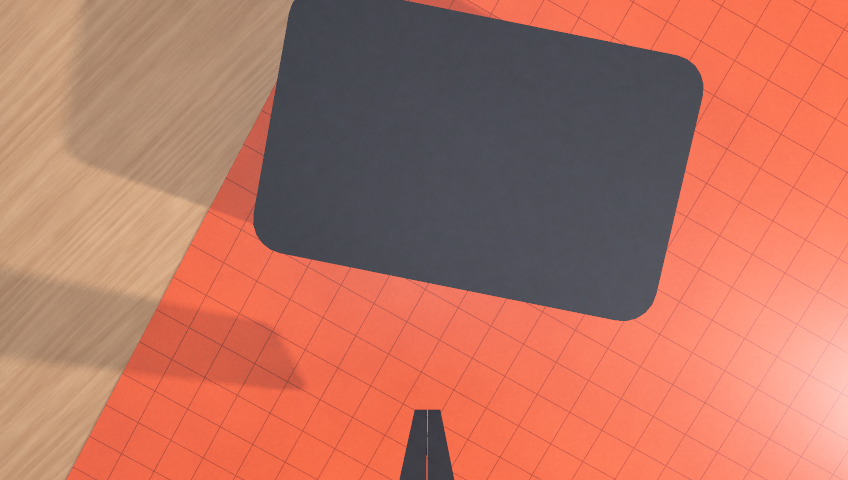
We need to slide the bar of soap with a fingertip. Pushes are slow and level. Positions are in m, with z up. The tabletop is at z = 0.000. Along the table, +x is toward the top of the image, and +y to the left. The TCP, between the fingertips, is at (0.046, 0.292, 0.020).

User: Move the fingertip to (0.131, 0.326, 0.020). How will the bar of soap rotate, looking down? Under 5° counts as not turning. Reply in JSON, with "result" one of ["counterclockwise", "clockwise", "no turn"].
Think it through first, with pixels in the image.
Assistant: The push goes from (427, 433) to (285, 87).
In the image, it goes mostly up.
The center of mass is at (469, 162). Projected to the push's height, it's at (472, 159).
The push's line passes left of the center of mass.
Pushing up, left of the center of mass, turns it clockwise.
Answer: {"result": "clockwise"}
